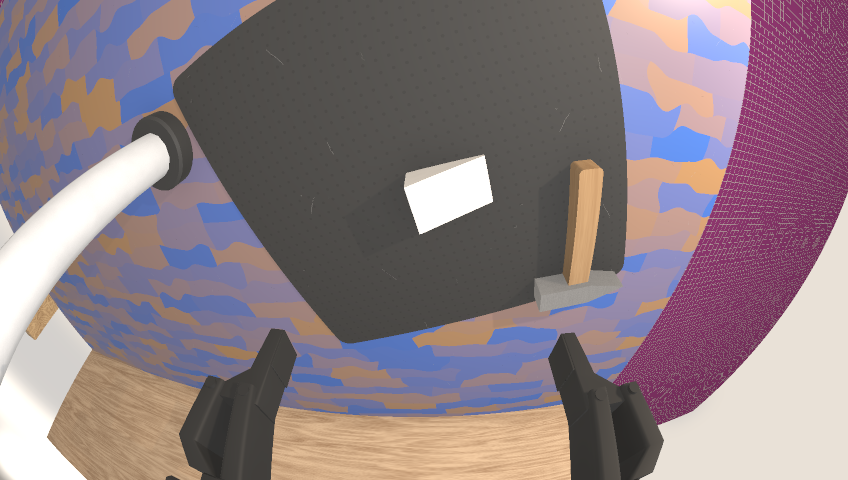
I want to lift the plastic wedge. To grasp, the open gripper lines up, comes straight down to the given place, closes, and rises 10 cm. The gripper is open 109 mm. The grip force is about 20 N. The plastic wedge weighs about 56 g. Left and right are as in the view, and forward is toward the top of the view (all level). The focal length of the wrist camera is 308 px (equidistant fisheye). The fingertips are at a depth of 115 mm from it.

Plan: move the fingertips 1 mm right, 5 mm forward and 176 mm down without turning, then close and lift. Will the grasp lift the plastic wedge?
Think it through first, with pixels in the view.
Open fingertips: (362, 166) and (489, 168)
Their height above the table: 18 mm
Way in: clear.
The fingers overlap it by 8 mm from their tips.
They meet a corner or a slope.
That's too steep for friction to hold.
Answer: No.
